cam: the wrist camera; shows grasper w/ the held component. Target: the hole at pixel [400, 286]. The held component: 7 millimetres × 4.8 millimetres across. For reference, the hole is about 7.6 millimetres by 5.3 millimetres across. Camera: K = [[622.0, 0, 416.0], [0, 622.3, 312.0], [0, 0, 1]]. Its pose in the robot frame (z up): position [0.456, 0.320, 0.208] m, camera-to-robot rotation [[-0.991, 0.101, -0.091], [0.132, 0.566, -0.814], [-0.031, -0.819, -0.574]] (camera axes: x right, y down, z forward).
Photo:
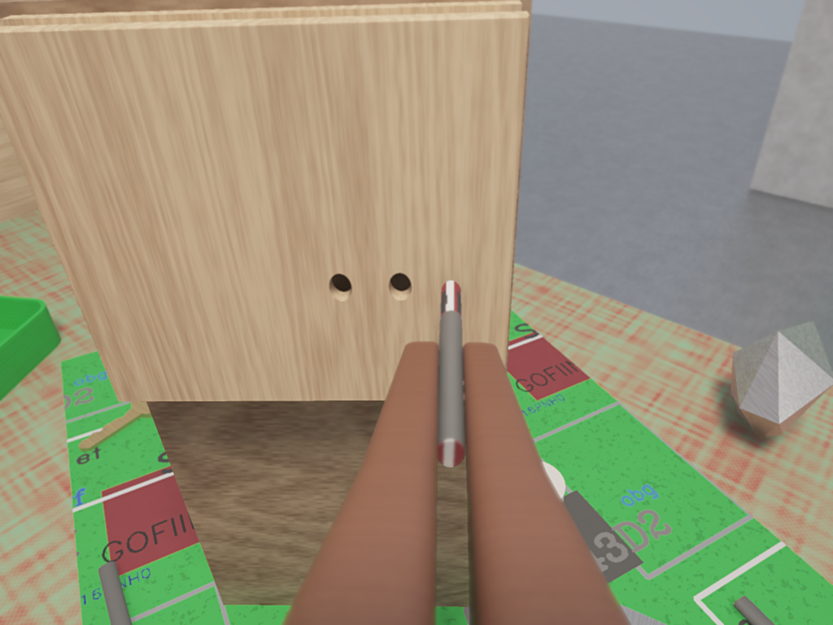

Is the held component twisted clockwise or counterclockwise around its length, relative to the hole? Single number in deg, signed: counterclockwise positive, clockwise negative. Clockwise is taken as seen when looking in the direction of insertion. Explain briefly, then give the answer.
Across its tip, its midline runs from (440,292) to (461,293)
Matched to the hole, that would run from (440,293) to (461,293)
So it's rolled about 2° clockwise
Answer: -2

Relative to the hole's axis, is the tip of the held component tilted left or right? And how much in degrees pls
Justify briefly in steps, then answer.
Tip at (451,293)
30 mm back along its center line: (450,383)
If it were straight, that would be at (454,379)
The difference has a component of 3.0 px left
At about 5.26 px/mm, that's 3.0 / 5.26 = 0.6 mm
Its back end leans asin(0.6 / 30) = 1° that way, so its tip points right
Answer: 1° right

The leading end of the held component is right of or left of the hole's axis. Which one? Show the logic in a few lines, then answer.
Tip at (451,293), hole at (400,286)
Gap along the axis ≈ 0.3 mm
Pushed straight in, it lands at (451,292)
Its miss has a component of 50.9 px right
Scale that way ≈ 4.36 px/mm
Offset = 50.9 / 4.36 = 11.7 mm
Answer: right

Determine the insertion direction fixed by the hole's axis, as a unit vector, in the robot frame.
[-0.16, -0.99, 0.00]

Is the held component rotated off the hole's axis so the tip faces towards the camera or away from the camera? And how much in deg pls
2° towards

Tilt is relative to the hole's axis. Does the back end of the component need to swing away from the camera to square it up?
No

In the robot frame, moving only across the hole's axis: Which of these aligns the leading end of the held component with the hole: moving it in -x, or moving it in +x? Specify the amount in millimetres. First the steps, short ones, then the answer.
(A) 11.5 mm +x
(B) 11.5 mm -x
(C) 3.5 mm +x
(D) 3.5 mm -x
Move right ≈ -11.7 mm, along [-0.99, 0.16, -0.04]
Move away from the camera ≈ -1.2 mm, along [0.04, -0.01, -1.00]
x: -11.7 × -0.99 + -1.2 × 0.04 = 11.5 mm
Answer: A

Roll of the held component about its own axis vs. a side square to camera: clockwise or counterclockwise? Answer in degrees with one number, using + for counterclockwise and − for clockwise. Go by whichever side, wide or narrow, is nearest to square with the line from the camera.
-2

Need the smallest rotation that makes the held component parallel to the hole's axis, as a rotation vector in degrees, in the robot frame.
[2, 0, 1]

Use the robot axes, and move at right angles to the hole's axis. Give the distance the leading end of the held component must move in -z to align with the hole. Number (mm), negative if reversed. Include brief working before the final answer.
Move right ≈ -11.7 mm, along [-0.99, 0.16, -0.04]
Move away from the camera ≈ -1.2 mm, along [0.04, -0.01, -1.00]
z: -11.7 × -0.04 + -1.2 × -1.0 = 1.7 mm
Answer: -1.7

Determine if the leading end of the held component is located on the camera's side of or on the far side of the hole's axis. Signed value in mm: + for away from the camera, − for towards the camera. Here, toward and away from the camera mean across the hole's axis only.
+1.2

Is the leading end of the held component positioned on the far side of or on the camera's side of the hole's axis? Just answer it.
far side
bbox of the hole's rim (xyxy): [388, 272, 411, 300]
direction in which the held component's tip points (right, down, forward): [0.05, -0.60, 0.80]
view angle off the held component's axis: 35°
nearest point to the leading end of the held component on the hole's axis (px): (400,287)
